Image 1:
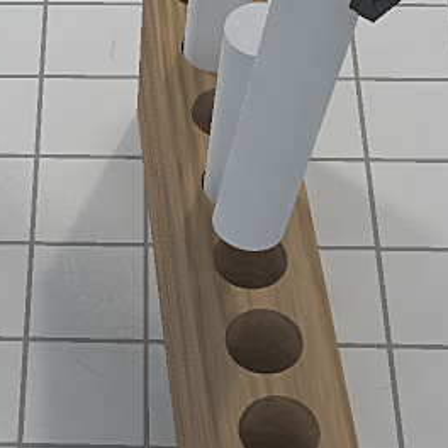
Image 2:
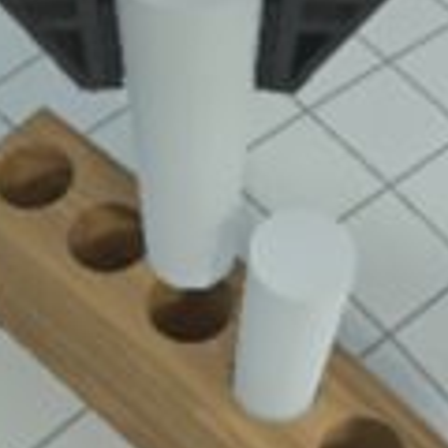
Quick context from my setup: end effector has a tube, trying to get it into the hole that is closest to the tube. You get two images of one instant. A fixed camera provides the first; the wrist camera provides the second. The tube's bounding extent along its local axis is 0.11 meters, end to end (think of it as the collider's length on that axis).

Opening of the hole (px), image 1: (250, 258)
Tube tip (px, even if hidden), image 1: (247, 226)
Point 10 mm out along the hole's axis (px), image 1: (254, 237)
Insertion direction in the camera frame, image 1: [0.03, 0.50, 0.86]
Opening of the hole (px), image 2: (190, 304)
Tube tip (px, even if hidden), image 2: (191, 249)
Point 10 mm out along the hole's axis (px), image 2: (190, 285)
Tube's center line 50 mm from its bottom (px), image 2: (190, 151)
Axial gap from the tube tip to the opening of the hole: 19.2 mm
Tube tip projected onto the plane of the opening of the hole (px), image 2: (190, 288)
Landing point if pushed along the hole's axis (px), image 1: (240, 268)
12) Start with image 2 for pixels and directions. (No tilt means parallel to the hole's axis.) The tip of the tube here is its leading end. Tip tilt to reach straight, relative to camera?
8° toward the camera.
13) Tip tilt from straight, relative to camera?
8° away from the camera.
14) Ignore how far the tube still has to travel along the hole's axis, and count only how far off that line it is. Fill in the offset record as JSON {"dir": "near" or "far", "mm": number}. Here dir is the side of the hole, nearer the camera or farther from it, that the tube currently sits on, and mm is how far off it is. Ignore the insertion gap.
{"dir": "far", "mm": 4.6}
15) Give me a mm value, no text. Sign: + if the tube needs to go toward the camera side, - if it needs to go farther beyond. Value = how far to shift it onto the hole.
4.6
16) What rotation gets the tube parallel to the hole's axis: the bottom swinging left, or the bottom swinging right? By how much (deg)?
Left, 1°
